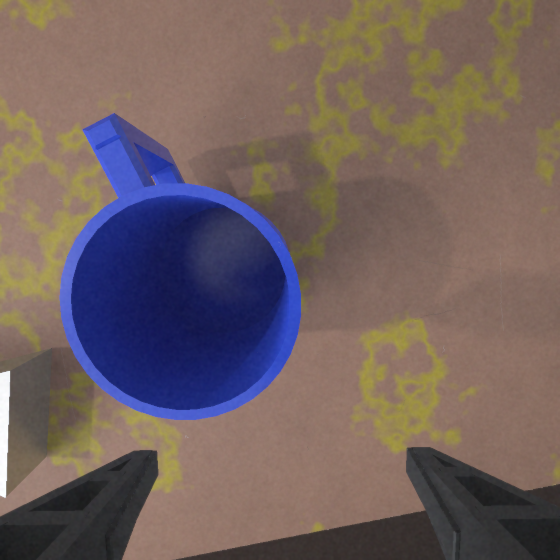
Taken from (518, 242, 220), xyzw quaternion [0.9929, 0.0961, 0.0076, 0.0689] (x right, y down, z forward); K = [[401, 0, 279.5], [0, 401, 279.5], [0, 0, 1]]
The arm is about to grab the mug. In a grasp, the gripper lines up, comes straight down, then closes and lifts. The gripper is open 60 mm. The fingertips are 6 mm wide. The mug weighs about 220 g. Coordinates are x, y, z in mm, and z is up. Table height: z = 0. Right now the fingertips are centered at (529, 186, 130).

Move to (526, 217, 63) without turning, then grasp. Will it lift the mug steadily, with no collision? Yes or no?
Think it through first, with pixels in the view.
Open fingertips: (211, 292) and (361, 290)
Their height above the table: 63 mm
Way in: clear.
The fingers overlap it by 35 mm from their tips.
Width at the pads: 4 mm
Once gripped, the pads press on it head-on.
Weight: about 220 g
Center of mass: (204, 268), 39 mm horizontally from the middle of where it's gripped
The pads can hold that.
Answer: Yes

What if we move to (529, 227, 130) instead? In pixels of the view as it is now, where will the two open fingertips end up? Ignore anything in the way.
(184, 302) and (447, 299)

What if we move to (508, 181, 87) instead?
(134, 391) and (305, 389)

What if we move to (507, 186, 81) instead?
(138, 370) and (303, 368)

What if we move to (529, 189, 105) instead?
(184, 403) and (381, 401)

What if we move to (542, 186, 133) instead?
(207, 478) and (461, 475)

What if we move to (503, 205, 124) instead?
(75, 360) and (314, 357)
